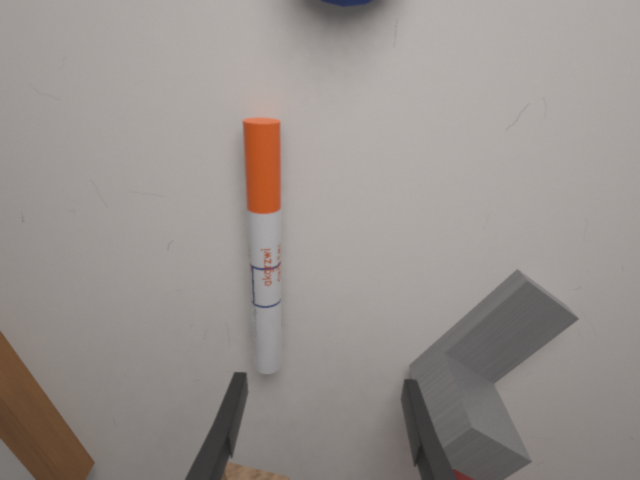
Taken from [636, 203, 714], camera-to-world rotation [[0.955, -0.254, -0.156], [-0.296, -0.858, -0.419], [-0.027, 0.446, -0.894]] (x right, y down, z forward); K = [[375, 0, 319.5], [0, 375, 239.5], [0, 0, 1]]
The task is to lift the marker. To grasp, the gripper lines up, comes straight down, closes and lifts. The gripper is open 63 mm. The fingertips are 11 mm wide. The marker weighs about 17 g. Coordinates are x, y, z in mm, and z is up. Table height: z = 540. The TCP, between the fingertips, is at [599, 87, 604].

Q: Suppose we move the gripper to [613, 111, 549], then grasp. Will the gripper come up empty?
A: Yes.

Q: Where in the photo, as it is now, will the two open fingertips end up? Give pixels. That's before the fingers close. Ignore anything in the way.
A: [277, 257] and [401, 262]

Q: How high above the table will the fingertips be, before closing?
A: 9 mm
